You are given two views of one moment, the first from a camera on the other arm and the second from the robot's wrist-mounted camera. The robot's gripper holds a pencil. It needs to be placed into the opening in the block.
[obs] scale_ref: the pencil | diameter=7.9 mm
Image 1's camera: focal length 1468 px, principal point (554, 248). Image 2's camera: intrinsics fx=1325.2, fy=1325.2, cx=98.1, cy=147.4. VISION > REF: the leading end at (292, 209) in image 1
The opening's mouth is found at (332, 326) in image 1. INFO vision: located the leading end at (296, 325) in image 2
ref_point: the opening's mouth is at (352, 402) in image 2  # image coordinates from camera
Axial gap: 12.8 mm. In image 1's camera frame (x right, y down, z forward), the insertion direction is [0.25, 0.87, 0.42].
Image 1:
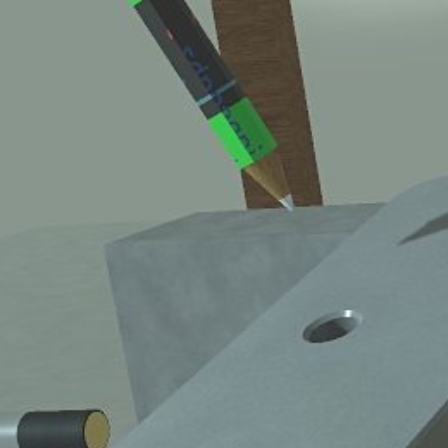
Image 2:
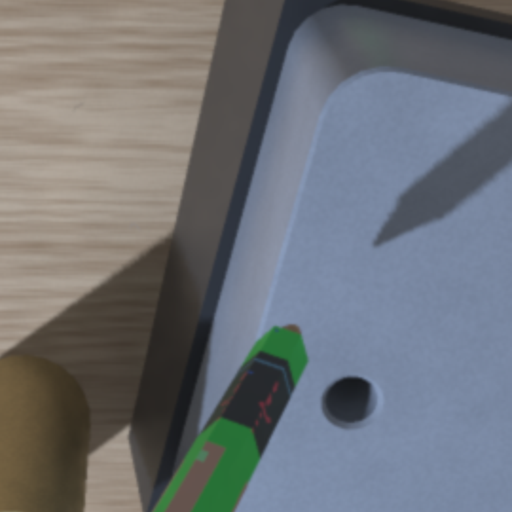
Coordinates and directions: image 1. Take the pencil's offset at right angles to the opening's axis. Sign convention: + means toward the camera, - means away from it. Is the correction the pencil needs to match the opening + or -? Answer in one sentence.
The correction is +.
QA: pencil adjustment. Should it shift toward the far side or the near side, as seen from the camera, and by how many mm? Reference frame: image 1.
Near side, 23.1 mm
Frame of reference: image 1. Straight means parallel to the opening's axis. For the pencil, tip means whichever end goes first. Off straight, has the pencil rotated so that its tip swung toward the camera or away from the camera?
Toward the camera
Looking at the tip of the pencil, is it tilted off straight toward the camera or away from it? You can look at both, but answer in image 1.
Toward
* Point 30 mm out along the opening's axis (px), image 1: (270, 161)
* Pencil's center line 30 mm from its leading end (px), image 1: (196, 60)
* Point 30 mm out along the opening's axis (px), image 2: (385, 507)
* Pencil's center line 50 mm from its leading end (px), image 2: (214, 474)
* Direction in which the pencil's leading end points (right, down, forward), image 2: [0.33, -0.22, 0.92]
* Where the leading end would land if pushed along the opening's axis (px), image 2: (287, 289)
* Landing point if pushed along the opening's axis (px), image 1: (316, 273)
